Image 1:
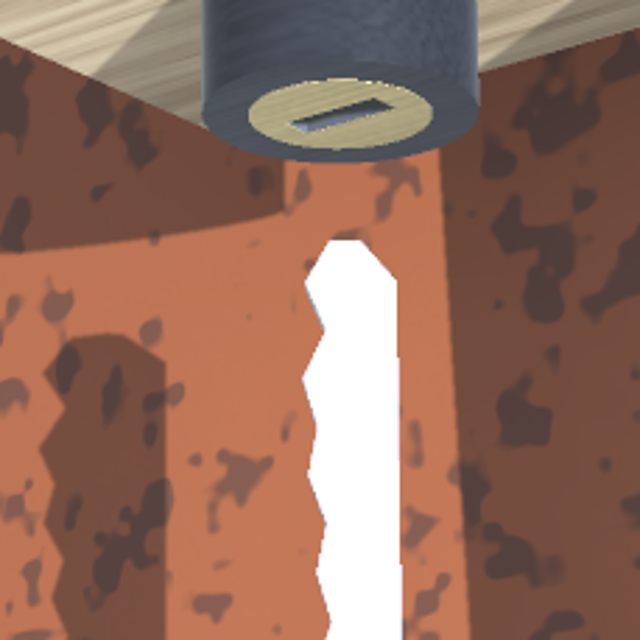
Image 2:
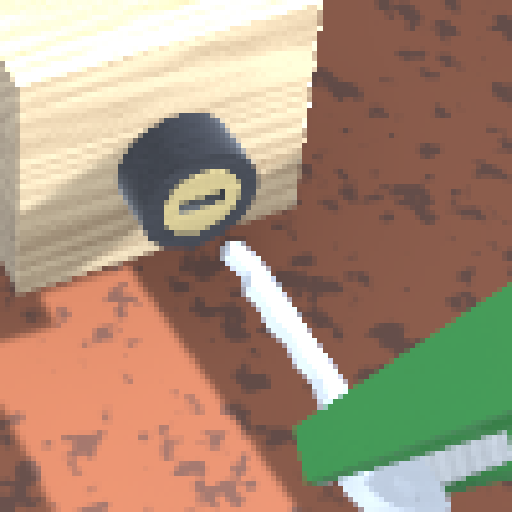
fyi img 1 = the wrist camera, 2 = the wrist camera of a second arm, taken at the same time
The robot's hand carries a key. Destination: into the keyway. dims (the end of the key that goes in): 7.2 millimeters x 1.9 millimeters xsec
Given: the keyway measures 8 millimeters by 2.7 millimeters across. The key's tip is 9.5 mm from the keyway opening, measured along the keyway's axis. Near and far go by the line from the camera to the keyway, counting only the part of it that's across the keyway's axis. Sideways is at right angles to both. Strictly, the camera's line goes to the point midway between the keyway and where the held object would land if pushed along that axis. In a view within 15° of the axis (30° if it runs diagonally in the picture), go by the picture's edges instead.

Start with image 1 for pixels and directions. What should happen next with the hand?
Twist the key 36.3 degrees counterclockwise, as seen from its tail end. Then push it straight in.
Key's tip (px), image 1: [344, 244]
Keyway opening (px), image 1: [340, 115]
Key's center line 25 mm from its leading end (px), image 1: [348, 591]
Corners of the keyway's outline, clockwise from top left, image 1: [285, 122], [374, 97], [396, 108], [307, 133]
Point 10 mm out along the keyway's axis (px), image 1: [341, 250]
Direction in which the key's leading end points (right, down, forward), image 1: [-0.01, -0.99, 0.12]
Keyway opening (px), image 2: [201, 202]
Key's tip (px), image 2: [230, 245]
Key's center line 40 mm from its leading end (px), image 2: [367, 448]
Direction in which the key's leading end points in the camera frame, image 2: [-0.39, -0.59, 0.71]
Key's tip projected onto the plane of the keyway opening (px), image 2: [201, 203]
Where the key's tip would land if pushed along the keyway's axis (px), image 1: [343, 116]
